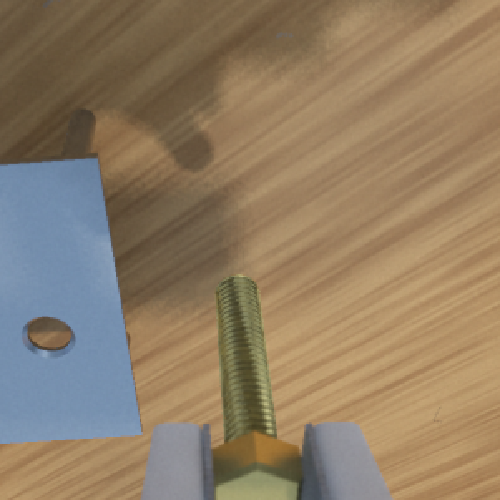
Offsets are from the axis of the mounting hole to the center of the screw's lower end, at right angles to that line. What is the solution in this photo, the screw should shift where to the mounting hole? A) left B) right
A
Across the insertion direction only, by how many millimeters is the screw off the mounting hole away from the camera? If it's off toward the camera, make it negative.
-16.4 mm
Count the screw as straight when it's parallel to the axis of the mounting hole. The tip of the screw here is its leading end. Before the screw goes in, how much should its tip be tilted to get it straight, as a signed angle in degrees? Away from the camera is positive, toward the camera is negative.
+2°
